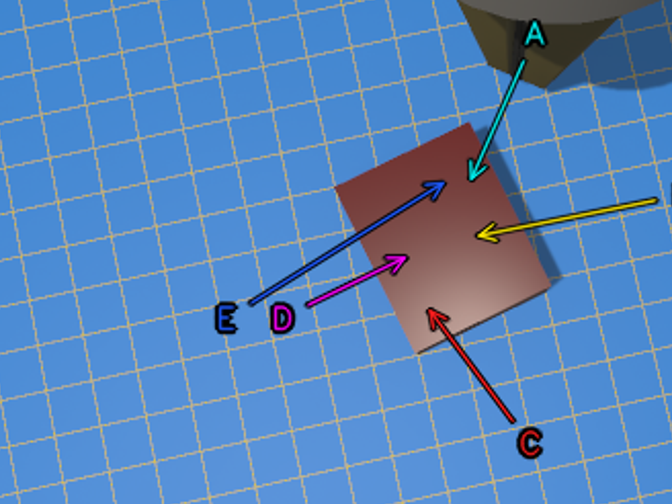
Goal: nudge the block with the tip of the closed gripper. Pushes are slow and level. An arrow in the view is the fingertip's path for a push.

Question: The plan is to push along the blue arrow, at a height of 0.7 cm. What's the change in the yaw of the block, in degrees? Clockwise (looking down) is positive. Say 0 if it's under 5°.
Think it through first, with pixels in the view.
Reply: The push goes from [251, 303] to [442, 183].
In the view, it goes mostly right.
The center of mass is at [443, 241].
The push's line passes above the center of mass.
Pushing right, above the center of mass, turns it clockwise.
Answer: 49
